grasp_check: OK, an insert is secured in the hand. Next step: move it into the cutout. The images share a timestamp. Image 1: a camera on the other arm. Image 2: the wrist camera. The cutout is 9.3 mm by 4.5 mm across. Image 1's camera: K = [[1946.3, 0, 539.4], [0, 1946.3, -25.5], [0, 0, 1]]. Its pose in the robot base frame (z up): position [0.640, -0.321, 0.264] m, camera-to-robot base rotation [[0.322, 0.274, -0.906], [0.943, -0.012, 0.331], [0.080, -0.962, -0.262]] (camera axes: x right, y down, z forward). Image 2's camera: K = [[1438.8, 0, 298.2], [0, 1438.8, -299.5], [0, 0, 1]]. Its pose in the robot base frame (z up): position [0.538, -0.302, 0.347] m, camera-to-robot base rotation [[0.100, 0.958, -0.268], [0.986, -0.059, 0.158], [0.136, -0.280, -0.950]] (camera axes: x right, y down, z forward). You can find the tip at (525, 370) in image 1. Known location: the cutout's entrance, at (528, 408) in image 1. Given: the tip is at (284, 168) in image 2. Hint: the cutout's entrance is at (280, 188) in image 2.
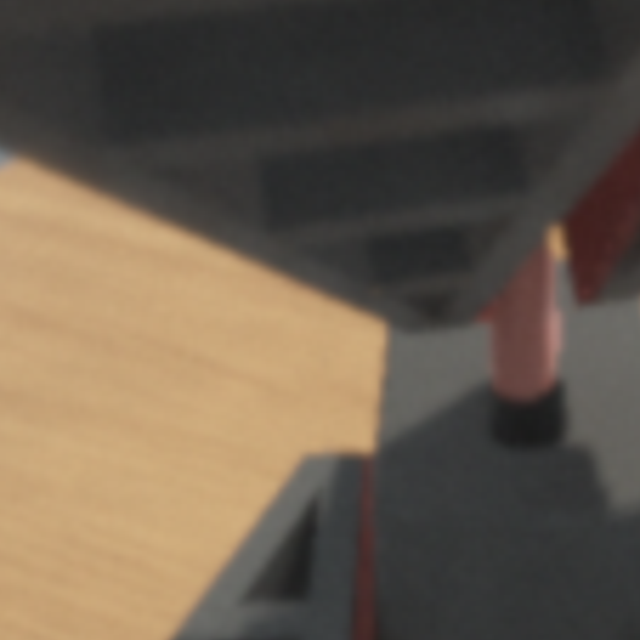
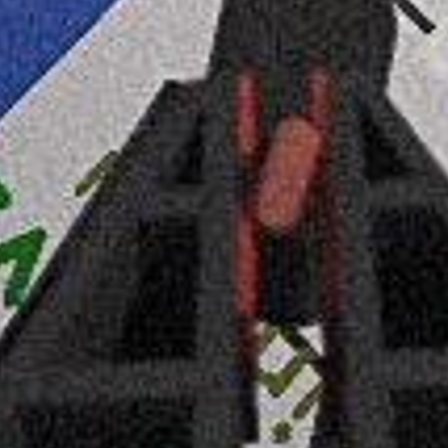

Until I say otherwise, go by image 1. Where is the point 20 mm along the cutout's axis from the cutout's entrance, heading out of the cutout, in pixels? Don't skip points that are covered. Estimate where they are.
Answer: (518, 79)

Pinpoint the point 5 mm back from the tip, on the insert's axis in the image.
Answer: (521, 291)

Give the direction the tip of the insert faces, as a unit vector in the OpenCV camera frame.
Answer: [0.04, 0.96, 0.29]

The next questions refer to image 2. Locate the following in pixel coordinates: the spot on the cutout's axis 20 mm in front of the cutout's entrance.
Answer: (284, 199)

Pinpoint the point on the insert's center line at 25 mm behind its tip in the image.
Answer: (284, 176)

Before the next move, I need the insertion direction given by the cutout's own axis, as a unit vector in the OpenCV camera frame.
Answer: [-0.03, 0.28, 0.96]

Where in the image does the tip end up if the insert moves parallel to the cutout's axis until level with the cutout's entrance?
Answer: (283, 167)

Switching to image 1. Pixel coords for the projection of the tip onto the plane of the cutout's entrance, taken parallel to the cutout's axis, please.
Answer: (526, 393)

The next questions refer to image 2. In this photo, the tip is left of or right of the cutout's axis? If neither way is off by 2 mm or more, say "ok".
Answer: ok

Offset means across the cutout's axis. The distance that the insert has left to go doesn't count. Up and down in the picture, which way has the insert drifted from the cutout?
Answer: Up

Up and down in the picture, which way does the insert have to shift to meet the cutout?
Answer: Down

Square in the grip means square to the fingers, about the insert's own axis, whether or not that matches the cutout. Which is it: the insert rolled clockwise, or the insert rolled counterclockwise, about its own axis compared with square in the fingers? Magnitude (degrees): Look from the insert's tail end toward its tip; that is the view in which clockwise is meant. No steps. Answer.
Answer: Clockwise, 20 deg

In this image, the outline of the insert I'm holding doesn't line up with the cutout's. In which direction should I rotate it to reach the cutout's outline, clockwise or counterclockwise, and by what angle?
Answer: Counterclockwise, 7°.

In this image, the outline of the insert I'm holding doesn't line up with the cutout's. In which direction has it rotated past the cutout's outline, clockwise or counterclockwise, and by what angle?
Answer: Clockwise, 7°.
